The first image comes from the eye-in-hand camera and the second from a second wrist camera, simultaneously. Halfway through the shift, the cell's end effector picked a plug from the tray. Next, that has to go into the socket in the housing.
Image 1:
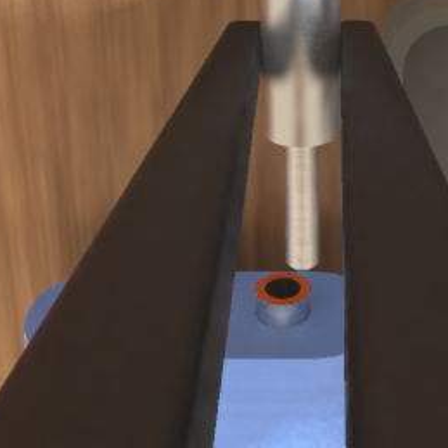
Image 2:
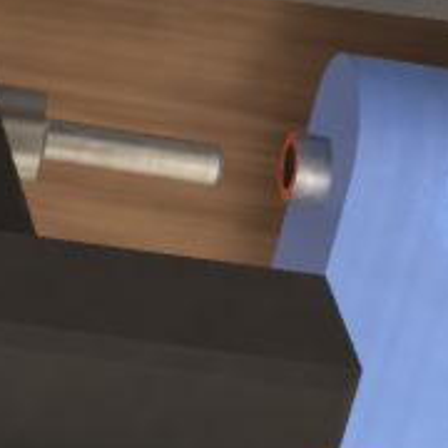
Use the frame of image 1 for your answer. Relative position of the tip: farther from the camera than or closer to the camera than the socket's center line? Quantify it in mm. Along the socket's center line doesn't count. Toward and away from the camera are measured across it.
Closer, 7.8 mm
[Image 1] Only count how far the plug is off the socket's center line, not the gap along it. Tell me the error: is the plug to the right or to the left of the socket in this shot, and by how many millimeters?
To the right, 2.5 millimeters
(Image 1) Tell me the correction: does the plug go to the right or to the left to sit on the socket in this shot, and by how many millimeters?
To the left, 2.5 millimeters
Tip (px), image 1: [302, 264]
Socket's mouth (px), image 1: [282, 288]
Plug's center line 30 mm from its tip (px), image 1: [300, 33]
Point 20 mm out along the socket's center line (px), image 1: [280, 149]
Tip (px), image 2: [220, 165]
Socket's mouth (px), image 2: [288, 166]
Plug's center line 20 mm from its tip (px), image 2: [18, 133]
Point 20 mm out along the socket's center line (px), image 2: [97, 136]
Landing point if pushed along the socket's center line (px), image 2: [307, 179]
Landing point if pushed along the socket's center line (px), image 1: [303, 324]
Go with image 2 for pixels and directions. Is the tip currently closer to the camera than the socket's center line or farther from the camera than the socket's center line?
Closer
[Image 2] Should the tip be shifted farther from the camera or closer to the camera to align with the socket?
Farther
